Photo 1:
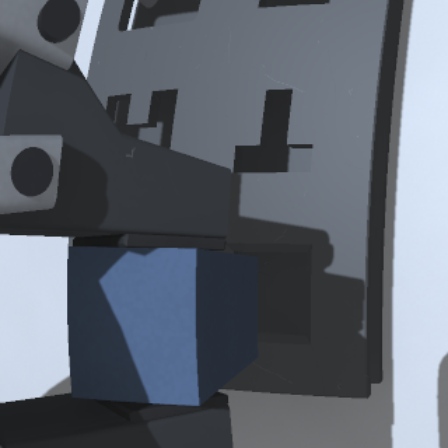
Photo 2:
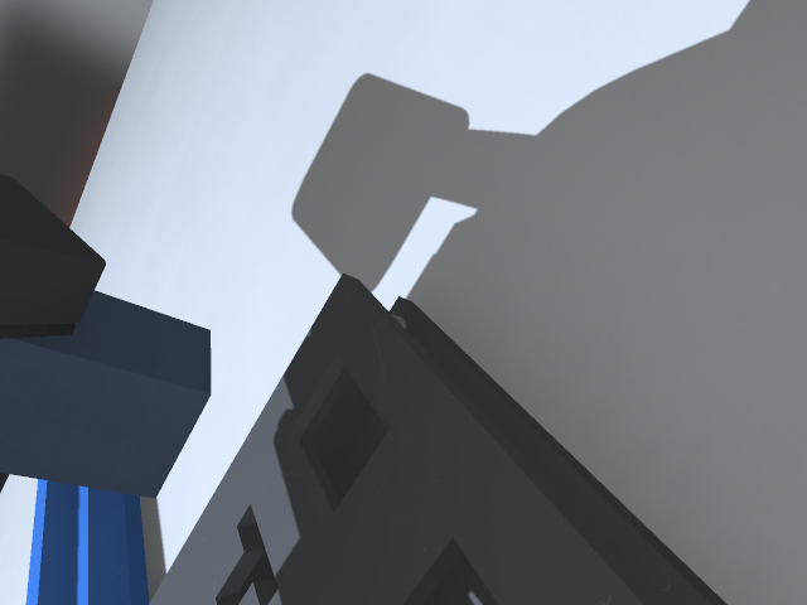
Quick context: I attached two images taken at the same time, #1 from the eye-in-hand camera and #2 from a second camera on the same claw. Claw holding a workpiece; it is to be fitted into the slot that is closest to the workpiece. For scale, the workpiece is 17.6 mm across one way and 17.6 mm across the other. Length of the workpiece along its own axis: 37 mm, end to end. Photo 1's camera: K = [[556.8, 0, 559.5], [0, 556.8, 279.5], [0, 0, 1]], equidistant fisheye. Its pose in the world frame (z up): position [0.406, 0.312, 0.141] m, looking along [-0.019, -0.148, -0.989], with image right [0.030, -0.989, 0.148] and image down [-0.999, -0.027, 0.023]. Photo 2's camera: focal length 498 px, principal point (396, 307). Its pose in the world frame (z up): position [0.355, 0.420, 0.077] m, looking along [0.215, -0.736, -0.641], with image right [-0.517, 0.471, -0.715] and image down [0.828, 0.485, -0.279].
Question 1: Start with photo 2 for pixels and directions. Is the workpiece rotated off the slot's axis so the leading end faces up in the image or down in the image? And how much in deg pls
6° down
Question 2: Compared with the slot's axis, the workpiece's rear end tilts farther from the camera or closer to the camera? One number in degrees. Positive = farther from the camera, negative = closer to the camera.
+10
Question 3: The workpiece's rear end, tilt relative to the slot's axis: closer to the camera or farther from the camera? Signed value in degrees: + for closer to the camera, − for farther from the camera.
-10
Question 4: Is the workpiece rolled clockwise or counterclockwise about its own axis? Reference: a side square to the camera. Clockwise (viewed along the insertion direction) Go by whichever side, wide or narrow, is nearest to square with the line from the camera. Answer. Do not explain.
Clockwise
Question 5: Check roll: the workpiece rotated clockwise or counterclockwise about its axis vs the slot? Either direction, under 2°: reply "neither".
neither
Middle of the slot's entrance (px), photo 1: (265, 293)
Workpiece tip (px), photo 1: (211, 306)
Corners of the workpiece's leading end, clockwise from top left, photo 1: (168, 255), (258, 257), (258, 357), (168, 354)
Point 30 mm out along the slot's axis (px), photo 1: (204, 301)
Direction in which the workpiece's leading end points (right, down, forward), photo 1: [-0.34, -0.01, 0.94]
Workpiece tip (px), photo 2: (185, 407)
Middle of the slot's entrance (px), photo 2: (331, 434)
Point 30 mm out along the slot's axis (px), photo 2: (162, 410)
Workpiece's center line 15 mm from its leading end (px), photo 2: (69, 378)
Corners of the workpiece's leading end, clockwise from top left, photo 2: (210, 330), (211, 394), (155, 498), (165, 418)
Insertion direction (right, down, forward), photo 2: [0.71, 0.28, 0.64]
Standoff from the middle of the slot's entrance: 27.2 mm
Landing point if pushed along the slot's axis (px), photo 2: (334, 430)
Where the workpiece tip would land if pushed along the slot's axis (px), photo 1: (265, 297)
